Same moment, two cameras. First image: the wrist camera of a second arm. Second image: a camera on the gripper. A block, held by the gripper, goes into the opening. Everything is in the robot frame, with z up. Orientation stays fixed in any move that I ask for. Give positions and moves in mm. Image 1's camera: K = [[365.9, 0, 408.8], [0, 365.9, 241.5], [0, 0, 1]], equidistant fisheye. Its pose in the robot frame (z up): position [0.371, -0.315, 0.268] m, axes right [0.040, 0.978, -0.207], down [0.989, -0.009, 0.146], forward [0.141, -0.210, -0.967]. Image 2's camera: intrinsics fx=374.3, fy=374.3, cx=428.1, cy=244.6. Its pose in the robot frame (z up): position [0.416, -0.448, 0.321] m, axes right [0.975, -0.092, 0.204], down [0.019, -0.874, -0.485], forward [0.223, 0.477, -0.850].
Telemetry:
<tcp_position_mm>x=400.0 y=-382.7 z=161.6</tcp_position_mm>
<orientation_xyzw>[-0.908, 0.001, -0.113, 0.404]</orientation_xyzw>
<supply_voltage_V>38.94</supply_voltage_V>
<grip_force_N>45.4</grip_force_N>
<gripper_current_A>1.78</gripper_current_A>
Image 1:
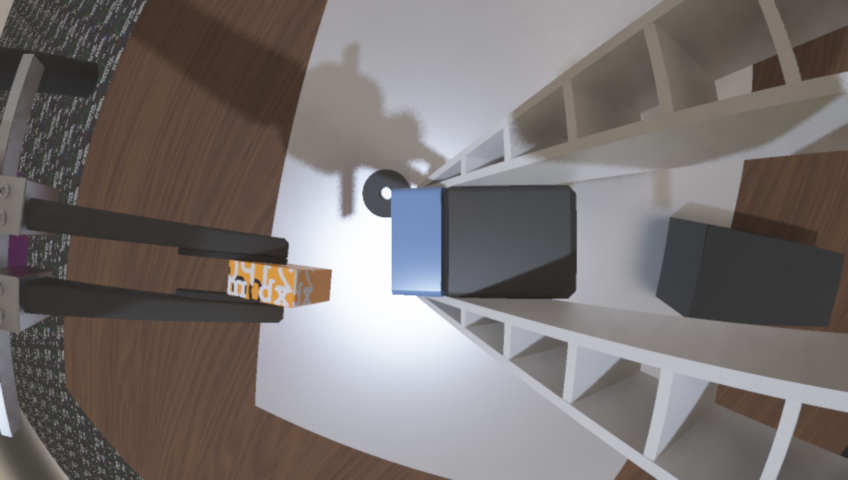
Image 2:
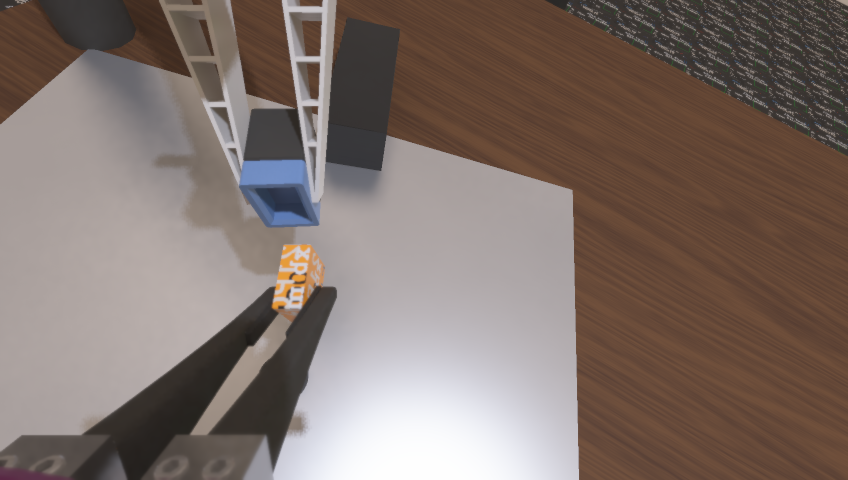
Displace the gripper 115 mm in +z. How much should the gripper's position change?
x=0.0 y=0.0 z=115.0
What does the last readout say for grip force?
45.4 N
